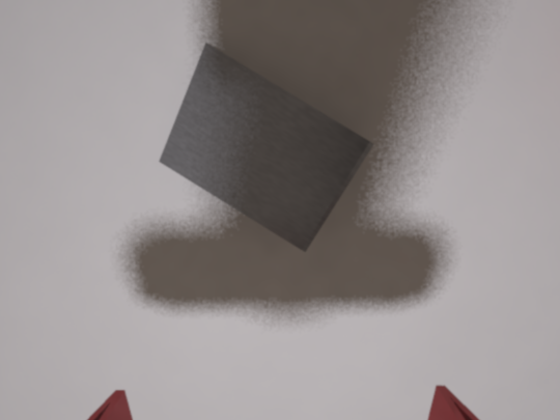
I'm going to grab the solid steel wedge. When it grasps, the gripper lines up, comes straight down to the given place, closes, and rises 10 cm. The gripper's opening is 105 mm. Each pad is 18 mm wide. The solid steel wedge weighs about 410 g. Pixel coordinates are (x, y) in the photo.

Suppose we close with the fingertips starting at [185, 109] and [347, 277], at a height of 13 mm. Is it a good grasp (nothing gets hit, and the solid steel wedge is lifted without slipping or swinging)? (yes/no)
no
